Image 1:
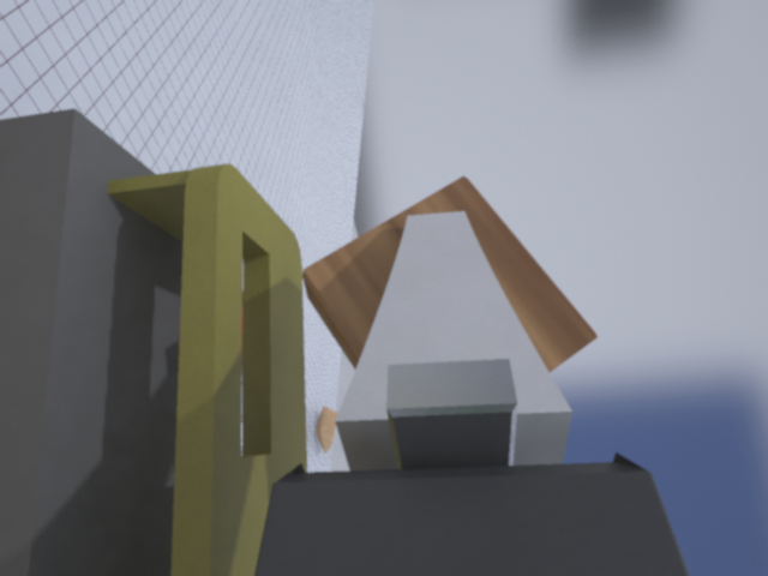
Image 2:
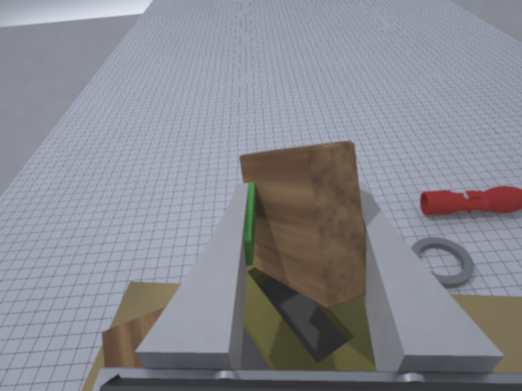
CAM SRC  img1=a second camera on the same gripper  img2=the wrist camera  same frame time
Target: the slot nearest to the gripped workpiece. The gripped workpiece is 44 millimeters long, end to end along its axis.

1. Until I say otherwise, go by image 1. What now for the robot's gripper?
Swing the gripped workpiece's tail end 27.6 deg down in the image and 19.4 deg towards the camera, pivoting on its leading end. Roll it 2.4 deg counterclockwise, as seen from its tail end. Shift the gripped workpiece 7 mm up in the image and 2 mm away from the camera. Then push it straight in.
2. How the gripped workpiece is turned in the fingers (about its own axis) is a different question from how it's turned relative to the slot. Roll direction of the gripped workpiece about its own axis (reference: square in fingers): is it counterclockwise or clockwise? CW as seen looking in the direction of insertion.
counterclockwise
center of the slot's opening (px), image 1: (257, 343)
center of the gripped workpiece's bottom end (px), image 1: (359, 369)
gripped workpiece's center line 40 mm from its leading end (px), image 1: (506, 273)
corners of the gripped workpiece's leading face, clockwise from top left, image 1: (302, 276), (424, 458), (416, 462), (307, 298)
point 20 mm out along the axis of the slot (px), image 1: (346, 335)
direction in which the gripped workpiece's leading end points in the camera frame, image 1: [-0.82, 0.51, -0.25]
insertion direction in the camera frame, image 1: [-0.99, 0.10, 0.12]
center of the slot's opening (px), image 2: (295, 301)
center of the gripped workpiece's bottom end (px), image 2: (306, 280)
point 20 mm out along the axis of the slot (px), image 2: (294, 269)
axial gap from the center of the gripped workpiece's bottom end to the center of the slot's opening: 23 mm
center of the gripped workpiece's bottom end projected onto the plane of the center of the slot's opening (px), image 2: (306, 316)
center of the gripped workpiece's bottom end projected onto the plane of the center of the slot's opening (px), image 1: (255, 378)
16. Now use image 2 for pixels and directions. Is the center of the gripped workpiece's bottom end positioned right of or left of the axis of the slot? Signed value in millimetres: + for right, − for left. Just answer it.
+4
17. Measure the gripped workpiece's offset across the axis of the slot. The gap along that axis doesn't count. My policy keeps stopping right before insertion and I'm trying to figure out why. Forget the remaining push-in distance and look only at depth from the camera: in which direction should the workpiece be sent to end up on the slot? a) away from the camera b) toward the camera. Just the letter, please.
a
